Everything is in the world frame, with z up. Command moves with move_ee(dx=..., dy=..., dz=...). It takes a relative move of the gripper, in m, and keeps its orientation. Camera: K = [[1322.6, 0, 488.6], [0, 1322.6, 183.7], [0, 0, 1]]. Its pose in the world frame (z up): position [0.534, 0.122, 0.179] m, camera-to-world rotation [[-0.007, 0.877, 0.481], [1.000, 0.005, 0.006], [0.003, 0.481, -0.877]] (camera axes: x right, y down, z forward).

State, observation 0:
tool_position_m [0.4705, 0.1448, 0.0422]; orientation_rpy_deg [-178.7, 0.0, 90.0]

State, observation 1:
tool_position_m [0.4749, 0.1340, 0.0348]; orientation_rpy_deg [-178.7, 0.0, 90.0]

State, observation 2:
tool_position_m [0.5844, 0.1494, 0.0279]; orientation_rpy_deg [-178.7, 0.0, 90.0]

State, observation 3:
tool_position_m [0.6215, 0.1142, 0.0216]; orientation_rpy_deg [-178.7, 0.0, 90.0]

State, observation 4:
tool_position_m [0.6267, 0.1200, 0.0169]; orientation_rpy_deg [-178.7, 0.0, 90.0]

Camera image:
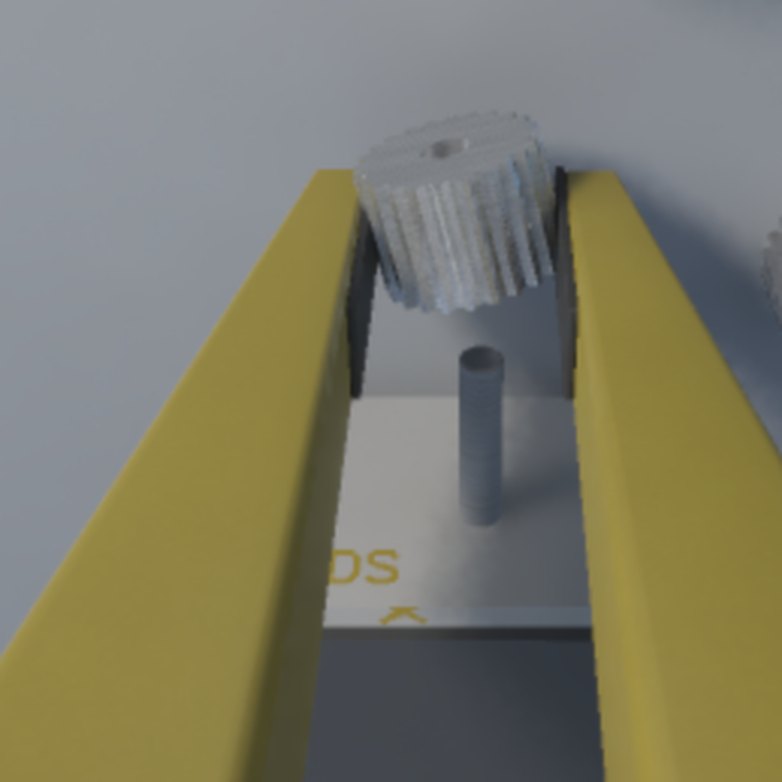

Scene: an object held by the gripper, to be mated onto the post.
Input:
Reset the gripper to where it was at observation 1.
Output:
move_ee(dx=-0.1518, dy=0.0140, dz=0.0179)
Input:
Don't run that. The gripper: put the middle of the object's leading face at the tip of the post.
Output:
move_ee(dx=0.0127, dy=0.0007, dz=0.0033)
